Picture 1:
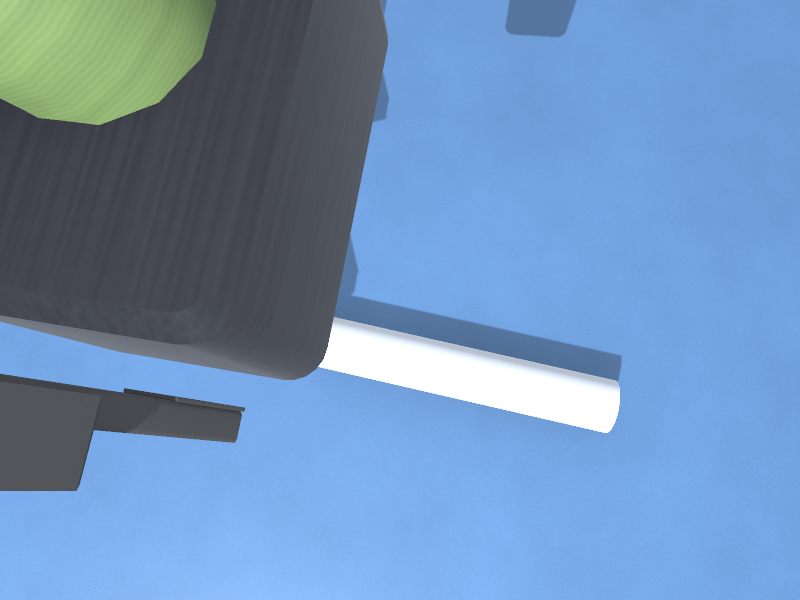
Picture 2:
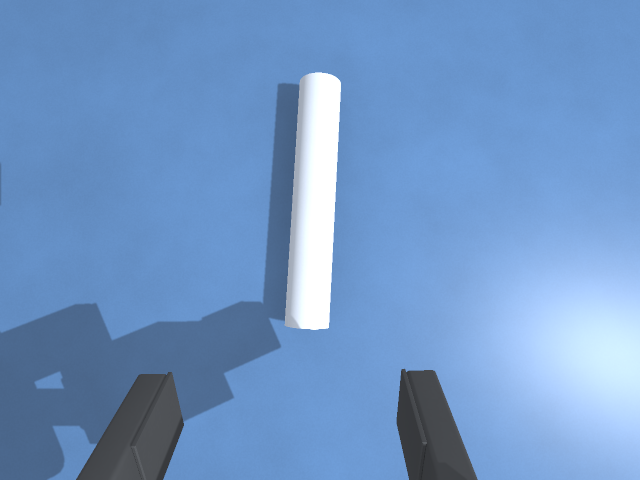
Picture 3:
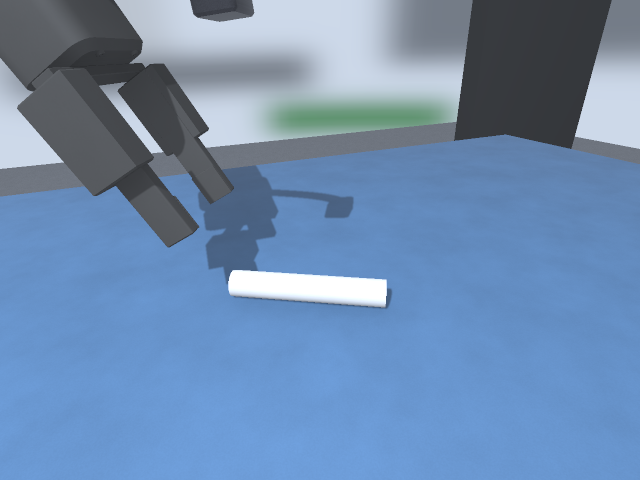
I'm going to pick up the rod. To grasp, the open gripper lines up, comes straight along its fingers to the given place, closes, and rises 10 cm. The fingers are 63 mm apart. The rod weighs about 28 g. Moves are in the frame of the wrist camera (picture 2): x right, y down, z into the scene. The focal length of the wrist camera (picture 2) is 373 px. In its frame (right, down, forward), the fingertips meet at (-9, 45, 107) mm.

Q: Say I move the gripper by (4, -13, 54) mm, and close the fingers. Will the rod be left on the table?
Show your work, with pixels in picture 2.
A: Open fingertips: (235, 315) and (381, 313)
Their height above the table: 10 mm
Way in: clear.
The fingers overlap it by 11 mm from their tips.
Width at the pads: 19 mm
Once gripped, the pads press on it head-on.
Weight: about 28 g
Center of mass: (313, 200)
The pads can hold that.
Answer: No.
